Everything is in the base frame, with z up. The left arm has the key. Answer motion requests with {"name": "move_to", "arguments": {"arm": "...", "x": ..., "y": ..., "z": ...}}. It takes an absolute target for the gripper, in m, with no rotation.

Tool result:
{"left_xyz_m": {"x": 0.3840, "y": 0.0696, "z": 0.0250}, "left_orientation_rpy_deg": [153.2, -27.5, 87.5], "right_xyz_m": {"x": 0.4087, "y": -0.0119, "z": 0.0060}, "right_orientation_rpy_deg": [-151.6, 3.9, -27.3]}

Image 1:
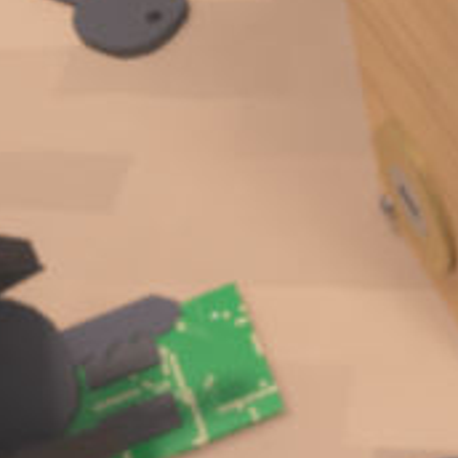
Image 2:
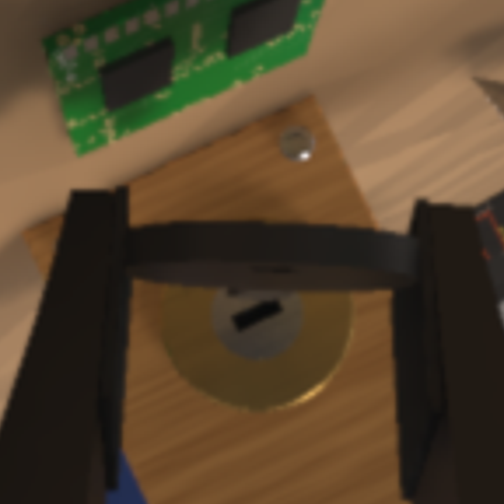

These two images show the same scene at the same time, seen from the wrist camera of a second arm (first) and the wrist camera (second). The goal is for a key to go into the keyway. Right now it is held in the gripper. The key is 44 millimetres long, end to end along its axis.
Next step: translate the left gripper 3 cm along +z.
{"name": "move_to", "arguments": {"arm": "left", "x": 0.3840, "y": 0.0696, "z": 0.0550}}
